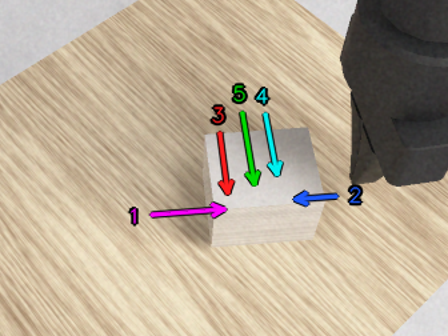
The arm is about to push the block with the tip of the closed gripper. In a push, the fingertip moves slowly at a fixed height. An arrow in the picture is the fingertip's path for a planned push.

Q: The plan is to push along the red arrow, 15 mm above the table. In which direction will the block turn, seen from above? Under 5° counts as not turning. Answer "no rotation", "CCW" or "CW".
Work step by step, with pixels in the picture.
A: The push goes from [219, 133] to [227, 192].
In the picture, it goes mostly down.
The center of mass is at [259, 187]. Projected to the push's height, it's at [257, 197].
The push's line passes left of the center of mass.
Pushing down, left of the center of mass, turns it counterclockwise.
Answer: CCW
